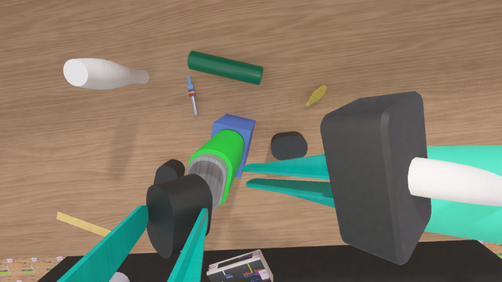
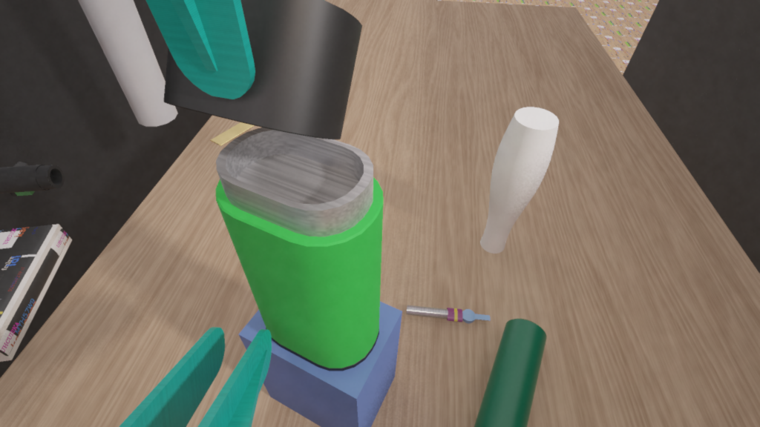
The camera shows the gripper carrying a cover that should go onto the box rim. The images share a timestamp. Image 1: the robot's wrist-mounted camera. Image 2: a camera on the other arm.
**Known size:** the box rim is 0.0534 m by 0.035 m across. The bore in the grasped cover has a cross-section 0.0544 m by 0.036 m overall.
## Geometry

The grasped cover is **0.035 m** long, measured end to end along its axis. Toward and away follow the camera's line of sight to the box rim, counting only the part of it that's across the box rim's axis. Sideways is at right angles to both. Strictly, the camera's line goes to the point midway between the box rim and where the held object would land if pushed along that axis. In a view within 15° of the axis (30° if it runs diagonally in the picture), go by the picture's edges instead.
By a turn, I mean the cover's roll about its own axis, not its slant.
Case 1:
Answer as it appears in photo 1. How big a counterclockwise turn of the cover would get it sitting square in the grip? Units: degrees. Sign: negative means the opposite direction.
7.8
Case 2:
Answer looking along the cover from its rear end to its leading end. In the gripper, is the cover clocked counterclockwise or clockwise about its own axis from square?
Clockwise
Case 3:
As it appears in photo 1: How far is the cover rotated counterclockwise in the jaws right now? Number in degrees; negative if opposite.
-7.8
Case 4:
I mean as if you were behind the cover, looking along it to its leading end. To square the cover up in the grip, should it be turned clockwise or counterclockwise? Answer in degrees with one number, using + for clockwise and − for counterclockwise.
-7.8
